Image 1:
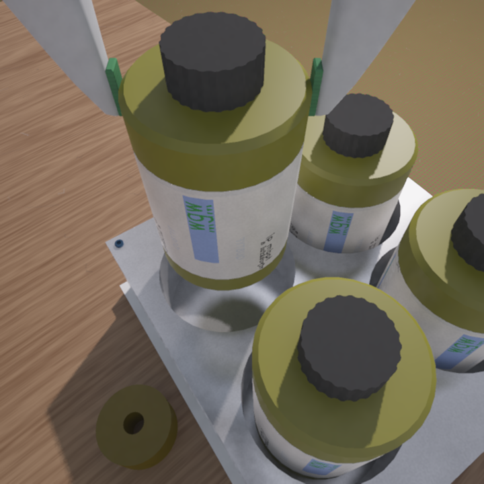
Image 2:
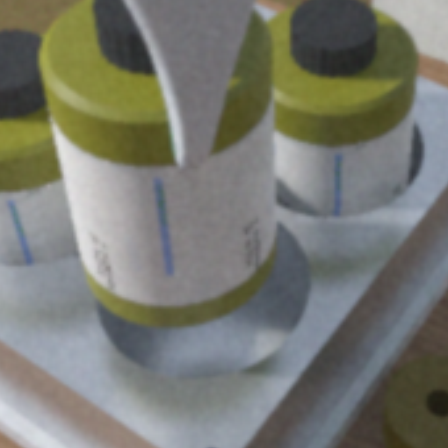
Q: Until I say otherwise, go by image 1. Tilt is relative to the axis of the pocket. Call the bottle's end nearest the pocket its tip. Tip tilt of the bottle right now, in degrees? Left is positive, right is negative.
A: +1.7°

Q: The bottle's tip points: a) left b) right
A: a

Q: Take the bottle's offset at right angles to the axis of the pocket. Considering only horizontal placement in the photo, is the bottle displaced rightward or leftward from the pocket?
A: It's displaced rightward.

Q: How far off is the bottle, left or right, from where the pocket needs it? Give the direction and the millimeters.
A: 1 mm right

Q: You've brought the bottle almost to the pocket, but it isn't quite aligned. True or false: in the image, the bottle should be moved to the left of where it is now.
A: True

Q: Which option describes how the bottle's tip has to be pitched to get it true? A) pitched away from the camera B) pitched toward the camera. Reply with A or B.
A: B

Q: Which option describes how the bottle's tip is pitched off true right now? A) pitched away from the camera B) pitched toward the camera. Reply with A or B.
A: A

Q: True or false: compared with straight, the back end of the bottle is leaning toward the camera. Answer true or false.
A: true

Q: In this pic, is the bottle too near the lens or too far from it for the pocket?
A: Too far

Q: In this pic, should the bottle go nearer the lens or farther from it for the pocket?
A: Nearer

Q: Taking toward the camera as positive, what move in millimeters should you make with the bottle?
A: 5 mm
